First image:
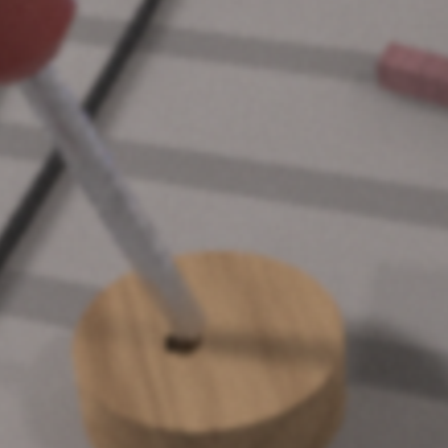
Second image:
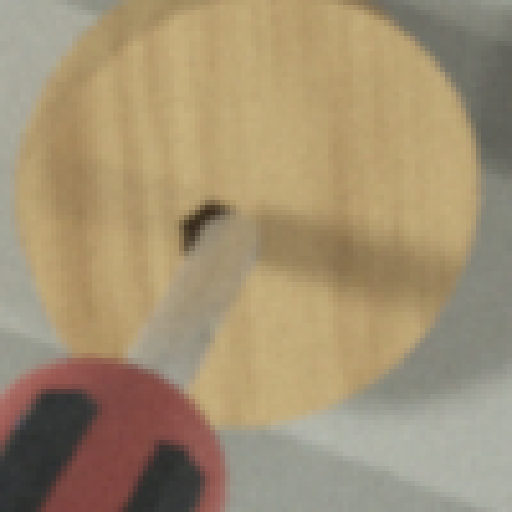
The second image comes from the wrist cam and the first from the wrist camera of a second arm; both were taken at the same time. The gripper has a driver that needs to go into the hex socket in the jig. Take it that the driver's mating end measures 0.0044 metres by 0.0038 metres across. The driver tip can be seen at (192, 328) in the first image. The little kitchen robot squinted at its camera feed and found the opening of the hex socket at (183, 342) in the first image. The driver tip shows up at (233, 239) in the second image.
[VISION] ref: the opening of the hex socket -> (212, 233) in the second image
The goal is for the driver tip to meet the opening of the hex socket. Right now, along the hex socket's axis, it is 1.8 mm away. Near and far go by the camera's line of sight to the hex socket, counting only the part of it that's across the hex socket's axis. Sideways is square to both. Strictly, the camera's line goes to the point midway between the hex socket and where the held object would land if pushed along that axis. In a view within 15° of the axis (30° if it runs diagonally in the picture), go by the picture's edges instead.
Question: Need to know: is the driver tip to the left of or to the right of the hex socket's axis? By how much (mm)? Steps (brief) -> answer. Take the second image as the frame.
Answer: Leading end at (233, 239), hex socket at (212, 233)
Gap along the axis ≈ 1.8 mm
Pushed straight in, it lands at (228, 231)
Its miss has a component of 15.8 px to the right
Scale that way ≈ 14.85 px/mm
Offset = 15.8 / 14.85 = 1.1 mm
So: right, 1.1 mm

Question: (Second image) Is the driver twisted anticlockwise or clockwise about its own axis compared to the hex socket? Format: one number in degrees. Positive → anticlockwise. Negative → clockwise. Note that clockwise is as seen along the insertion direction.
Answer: -11

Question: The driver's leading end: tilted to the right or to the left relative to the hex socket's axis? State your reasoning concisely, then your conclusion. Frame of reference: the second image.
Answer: Leading end at (233, 239)
30 mm back along its center line: (145, 394)
If it were straight, that would be at (322, 387)
The difference has a component of 156.2 px to the left
At about 17.16 px/mm, that's 156.2 / 17.16 = 9.1 mm
Its rear end leans asin(9.1 / 30) = 18° that way, so its leading end points to the right
So: right

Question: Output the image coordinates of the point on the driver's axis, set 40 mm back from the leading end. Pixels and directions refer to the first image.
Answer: (26, 60)

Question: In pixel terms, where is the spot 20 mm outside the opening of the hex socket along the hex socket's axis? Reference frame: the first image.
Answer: (168, 200)

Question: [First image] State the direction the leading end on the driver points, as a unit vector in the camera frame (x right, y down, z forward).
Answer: [0.41, 0.73, 0.55]

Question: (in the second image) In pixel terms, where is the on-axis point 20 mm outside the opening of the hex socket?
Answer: (265, 326)

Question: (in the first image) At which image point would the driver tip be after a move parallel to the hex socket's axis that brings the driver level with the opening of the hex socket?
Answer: (193, 340)

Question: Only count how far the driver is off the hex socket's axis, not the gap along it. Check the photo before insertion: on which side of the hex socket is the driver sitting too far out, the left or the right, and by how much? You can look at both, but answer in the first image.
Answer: The right, 1.2 mm

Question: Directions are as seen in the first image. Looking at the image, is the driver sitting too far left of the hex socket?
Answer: No
